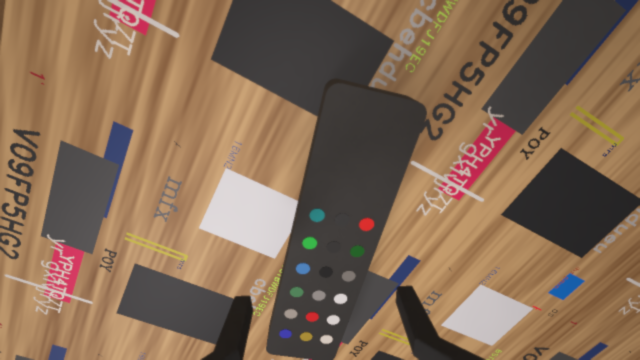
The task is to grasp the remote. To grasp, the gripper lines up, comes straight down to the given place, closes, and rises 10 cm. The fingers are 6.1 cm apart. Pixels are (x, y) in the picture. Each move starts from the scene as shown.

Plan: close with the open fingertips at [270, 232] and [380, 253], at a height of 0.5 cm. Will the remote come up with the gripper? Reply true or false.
true

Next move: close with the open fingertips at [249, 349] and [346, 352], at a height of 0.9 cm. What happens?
A finger catches its edge, and pushes it aside.

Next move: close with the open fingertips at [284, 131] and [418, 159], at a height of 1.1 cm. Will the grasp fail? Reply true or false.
false

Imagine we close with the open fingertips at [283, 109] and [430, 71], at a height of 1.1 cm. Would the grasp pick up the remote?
No.

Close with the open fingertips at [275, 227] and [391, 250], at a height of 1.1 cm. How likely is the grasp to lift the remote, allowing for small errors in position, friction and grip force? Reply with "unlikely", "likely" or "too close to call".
likely

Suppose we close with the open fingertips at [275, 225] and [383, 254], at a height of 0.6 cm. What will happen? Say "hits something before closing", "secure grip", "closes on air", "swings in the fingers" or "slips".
secure grip

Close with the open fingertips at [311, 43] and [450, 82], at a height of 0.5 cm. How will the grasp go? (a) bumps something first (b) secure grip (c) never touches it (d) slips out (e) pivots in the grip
c

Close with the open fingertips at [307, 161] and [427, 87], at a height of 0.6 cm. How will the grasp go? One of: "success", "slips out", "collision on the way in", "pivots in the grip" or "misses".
collision on the way in

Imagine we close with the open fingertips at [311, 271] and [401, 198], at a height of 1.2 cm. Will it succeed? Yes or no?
No
